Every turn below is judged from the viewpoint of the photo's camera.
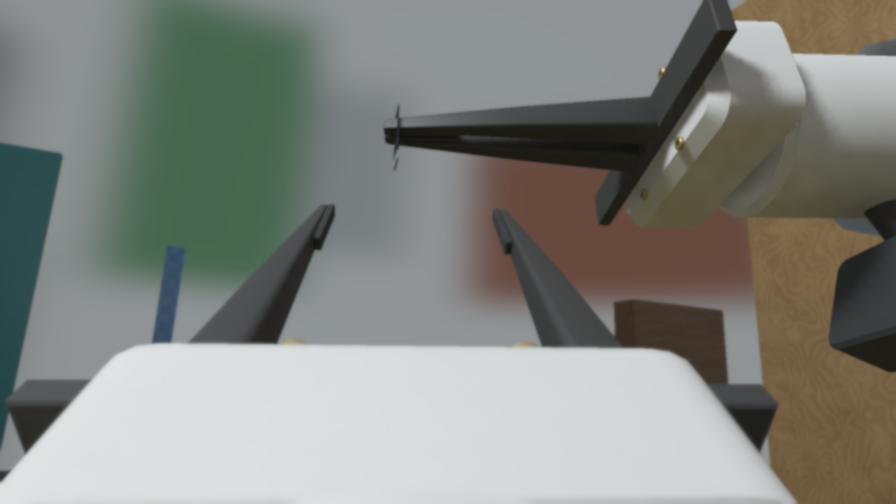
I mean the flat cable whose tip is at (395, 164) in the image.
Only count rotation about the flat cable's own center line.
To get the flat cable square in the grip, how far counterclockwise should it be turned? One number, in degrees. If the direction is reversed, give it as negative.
12
